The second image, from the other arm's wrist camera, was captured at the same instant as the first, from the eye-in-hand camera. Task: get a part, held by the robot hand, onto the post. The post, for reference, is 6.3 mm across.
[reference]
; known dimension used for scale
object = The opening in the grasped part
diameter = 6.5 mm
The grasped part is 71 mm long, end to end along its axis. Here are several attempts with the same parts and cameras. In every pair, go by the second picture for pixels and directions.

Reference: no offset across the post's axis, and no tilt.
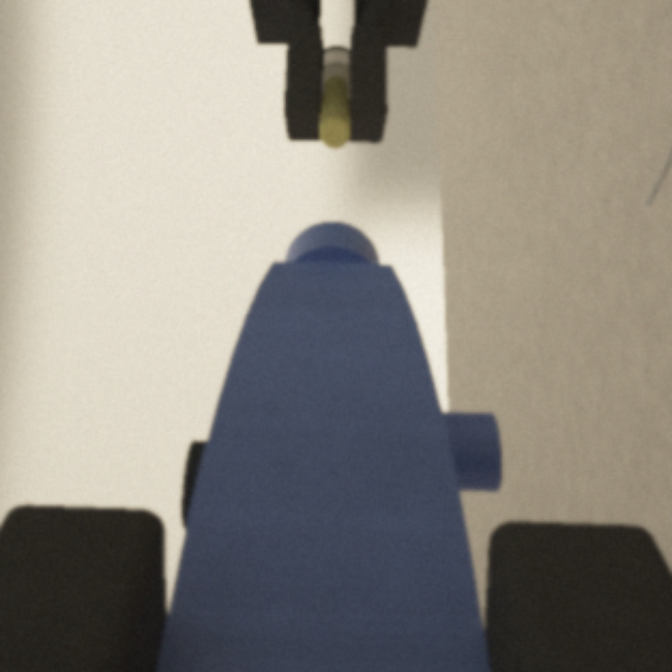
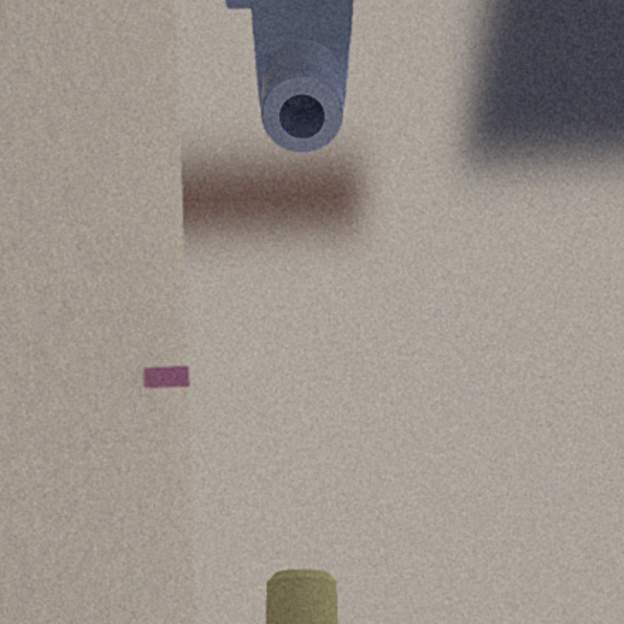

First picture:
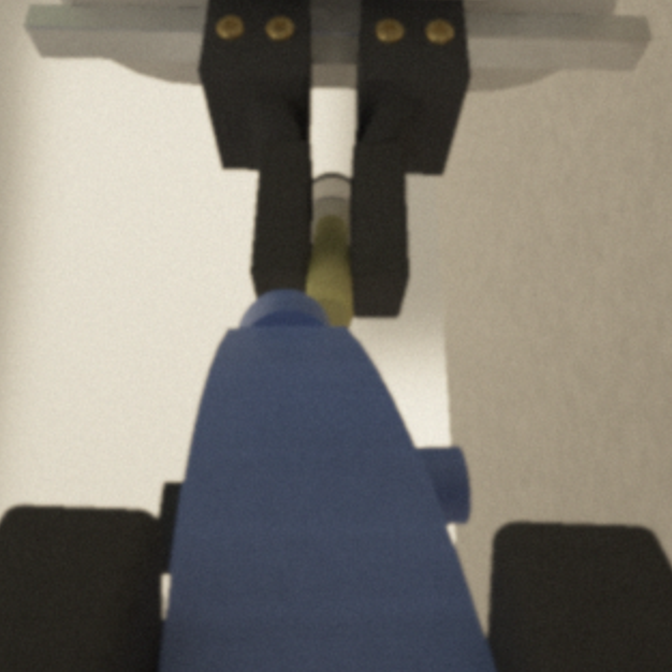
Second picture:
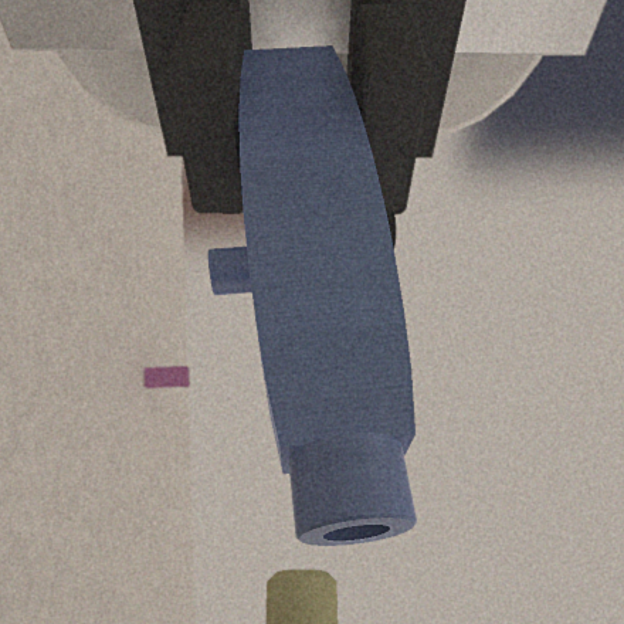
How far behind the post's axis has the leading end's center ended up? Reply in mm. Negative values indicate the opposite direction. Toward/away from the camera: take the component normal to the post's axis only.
1.7
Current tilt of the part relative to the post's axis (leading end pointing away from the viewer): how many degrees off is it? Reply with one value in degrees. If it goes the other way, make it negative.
0
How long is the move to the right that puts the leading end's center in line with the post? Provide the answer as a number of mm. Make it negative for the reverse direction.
-5.2
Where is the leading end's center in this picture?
(356, 533)

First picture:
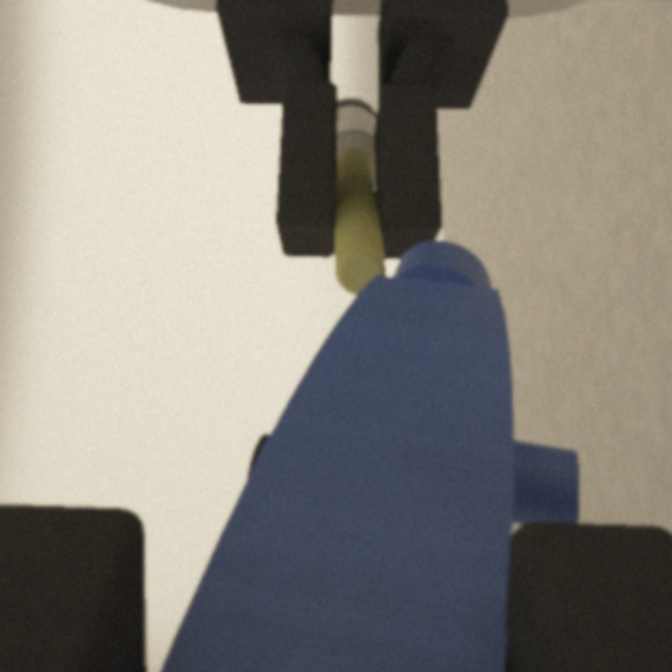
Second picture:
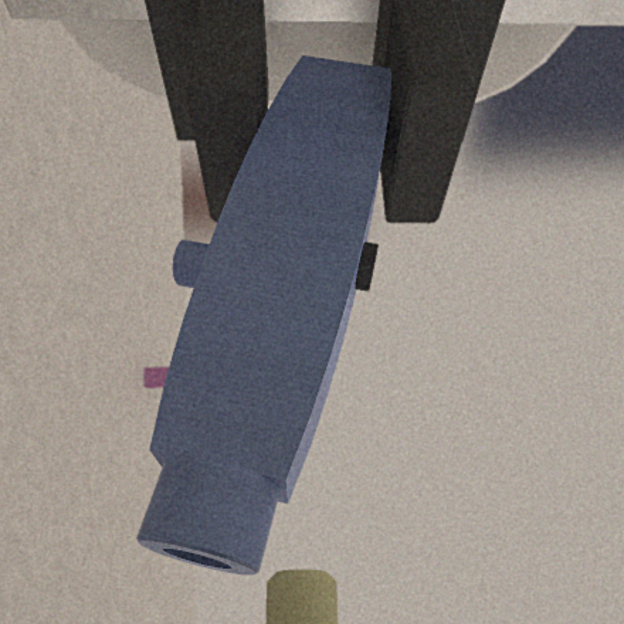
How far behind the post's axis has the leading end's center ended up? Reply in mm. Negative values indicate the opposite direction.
1.8
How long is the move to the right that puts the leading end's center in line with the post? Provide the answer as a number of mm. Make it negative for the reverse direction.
9.5
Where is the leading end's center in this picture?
(197, 558)

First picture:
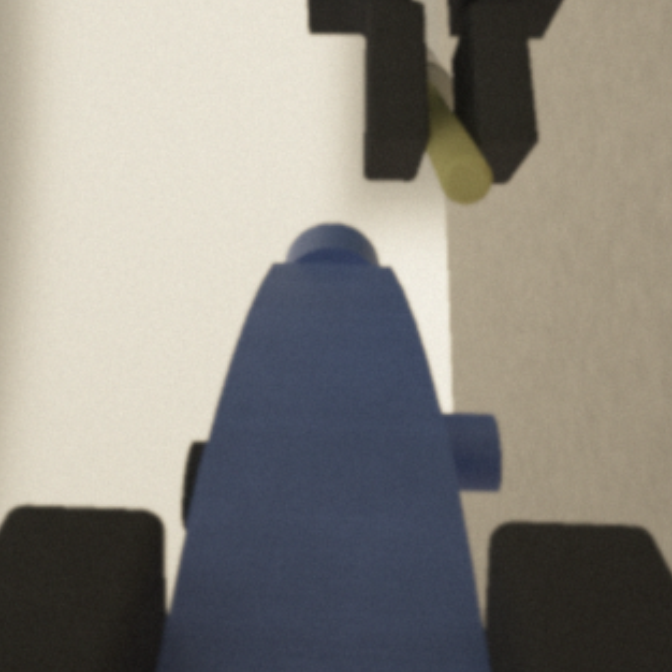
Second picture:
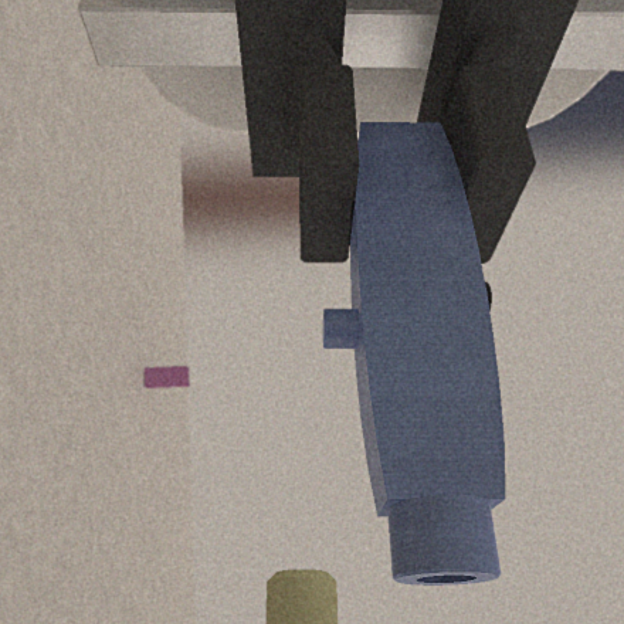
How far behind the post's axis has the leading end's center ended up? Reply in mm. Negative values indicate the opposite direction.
13.1
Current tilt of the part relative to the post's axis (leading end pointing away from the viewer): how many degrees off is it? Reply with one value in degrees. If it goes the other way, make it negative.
0
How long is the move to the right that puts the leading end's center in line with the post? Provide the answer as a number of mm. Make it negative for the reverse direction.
-14.2
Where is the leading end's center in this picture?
(445, 579)
